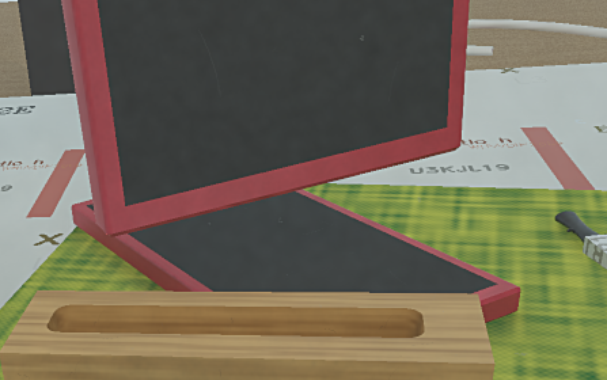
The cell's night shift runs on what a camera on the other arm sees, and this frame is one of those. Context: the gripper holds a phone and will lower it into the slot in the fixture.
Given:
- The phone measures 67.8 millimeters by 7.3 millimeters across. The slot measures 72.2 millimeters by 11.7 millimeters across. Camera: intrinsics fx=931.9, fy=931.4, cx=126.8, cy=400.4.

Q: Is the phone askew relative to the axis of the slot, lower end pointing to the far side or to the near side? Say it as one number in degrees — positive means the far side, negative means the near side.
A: -1

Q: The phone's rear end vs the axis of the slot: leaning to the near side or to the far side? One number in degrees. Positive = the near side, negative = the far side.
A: -1

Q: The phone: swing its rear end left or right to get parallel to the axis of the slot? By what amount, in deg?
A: Right, 2°

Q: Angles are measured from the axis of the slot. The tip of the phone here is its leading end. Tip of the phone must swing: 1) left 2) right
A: 1

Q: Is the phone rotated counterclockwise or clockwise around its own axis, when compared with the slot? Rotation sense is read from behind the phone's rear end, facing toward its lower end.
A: Counterclockwise

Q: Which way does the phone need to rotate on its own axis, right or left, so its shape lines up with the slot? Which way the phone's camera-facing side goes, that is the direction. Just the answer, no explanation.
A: Left

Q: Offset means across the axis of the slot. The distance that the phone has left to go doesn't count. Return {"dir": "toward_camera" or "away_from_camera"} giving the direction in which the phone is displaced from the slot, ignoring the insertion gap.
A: {"dir": "toward_camera"}

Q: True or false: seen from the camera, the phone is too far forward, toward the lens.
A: True
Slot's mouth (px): (229, 320)
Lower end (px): (283, 187)
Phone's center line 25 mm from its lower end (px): (277, 38)
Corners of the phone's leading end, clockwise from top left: (102, 227), (437, 143), (455, 150), (111, 237)
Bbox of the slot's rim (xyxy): [43, 304, 425, 338]
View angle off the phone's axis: 70°
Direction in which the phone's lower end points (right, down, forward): [0.13, 0.84, 0.52]
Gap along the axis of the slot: 26.7 mm
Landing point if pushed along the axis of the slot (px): (284, 322)
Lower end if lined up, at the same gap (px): (224, 187)
